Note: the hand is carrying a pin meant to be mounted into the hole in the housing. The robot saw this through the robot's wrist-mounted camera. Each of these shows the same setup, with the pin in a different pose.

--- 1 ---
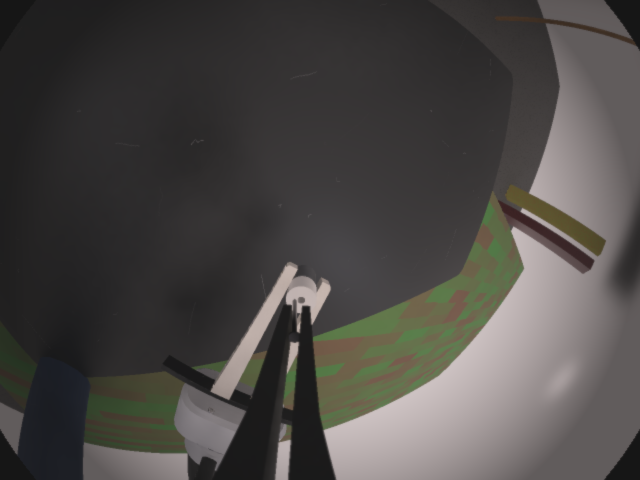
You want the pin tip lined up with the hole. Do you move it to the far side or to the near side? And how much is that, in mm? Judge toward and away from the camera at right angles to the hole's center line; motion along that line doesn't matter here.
1.3 mm to the far side

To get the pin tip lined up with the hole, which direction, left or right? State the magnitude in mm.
3.4 mm right

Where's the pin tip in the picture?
x=294, y=298

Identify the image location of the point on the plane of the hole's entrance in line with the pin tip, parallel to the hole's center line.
x=295, y=297

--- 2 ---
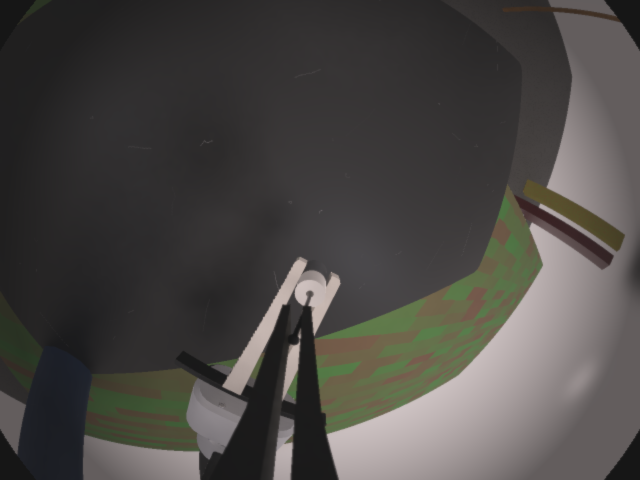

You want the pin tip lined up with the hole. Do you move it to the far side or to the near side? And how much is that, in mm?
1.1 mm to the far side

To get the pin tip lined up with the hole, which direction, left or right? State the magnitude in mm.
0.3 mm left

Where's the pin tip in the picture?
x=310, y=295

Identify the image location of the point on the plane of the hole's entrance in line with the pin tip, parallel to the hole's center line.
x=310, y=292

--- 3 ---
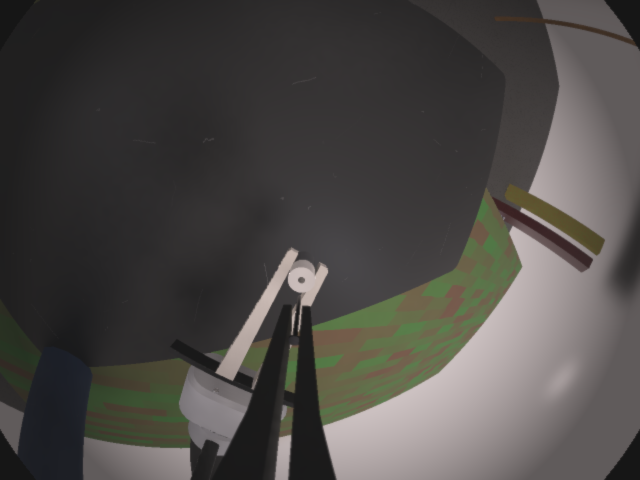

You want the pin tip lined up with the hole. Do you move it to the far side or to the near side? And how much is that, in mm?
0.1 mm to the far side

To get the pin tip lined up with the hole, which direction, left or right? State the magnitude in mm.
0.0 mm

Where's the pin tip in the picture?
x=299, y=294

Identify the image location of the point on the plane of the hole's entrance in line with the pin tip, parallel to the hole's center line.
x=301, y=280

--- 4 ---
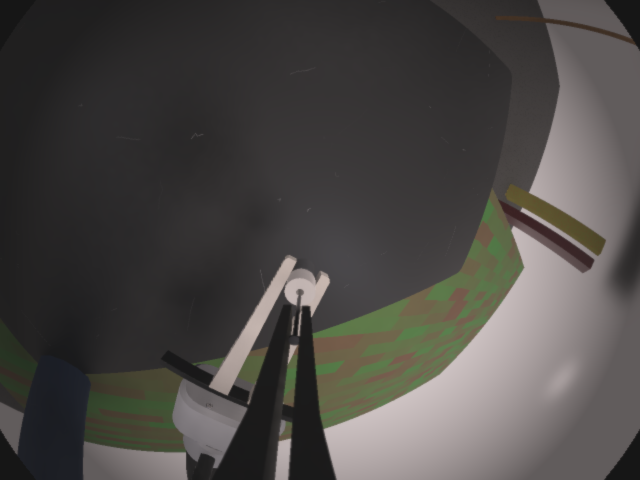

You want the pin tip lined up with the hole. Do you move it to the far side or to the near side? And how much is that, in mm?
0.0 mm

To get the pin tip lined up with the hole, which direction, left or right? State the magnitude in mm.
0.0 mm

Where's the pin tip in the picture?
x=299, y=294

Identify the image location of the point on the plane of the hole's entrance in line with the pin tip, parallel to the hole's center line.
x=300, y=292

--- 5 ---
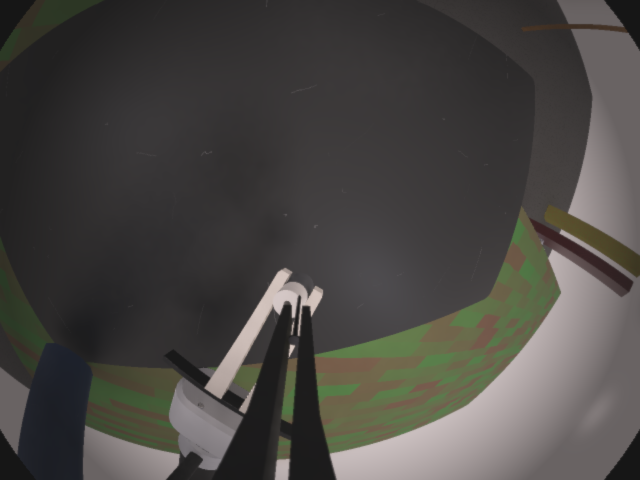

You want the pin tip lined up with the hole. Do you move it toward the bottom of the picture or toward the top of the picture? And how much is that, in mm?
5.8 mm down

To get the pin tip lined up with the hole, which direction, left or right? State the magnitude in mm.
6.7 mm left

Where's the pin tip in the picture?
x=299, y=294

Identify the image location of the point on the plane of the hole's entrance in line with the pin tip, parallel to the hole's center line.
x=299, y=294

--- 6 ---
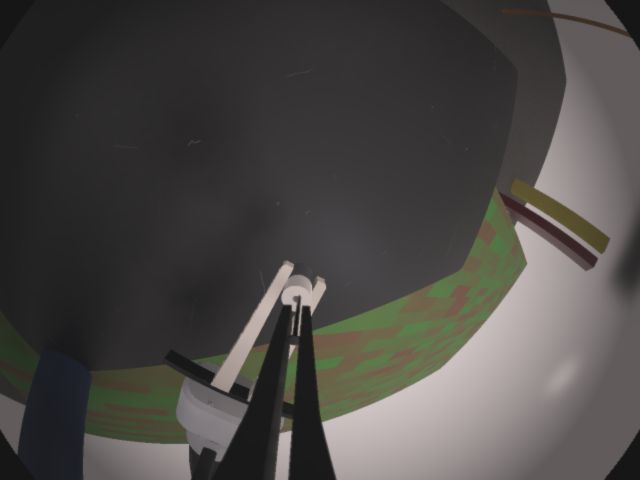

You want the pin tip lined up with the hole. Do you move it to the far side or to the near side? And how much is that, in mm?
5.2 mm to the far side

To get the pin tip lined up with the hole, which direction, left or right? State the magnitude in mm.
1.4 mm left

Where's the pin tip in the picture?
x=299, y=294

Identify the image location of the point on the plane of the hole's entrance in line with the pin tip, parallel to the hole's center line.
x=300, y=290

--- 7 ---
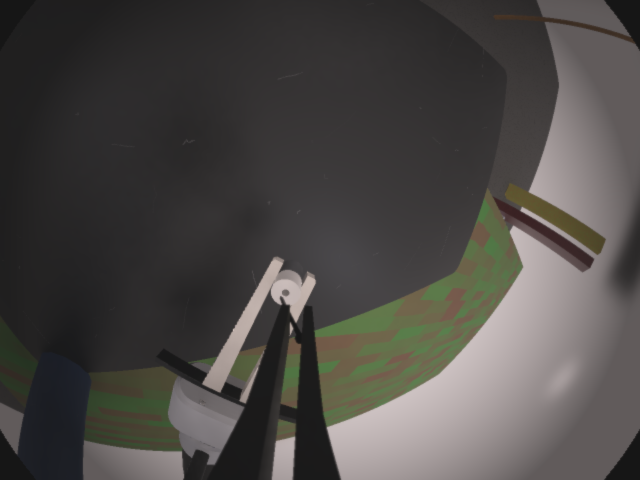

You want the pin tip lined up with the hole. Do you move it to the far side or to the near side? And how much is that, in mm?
1.4 mm to the far side

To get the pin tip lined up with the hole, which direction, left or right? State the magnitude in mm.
2.2 mm right

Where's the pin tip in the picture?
x=280, y=296

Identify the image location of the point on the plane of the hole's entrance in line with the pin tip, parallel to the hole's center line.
x=282, y=289

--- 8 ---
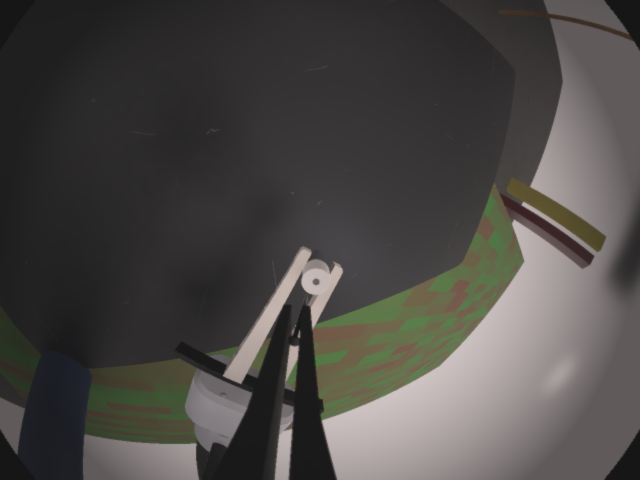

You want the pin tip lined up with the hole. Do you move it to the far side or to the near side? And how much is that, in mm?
1.2 mm to the near side

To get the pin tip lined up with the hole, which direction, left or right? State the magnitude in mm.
4.5 mm right

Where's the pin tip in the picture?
x=307, y=293

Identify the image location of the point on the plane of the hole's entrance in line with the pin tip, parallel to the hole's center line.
x=307, y=283
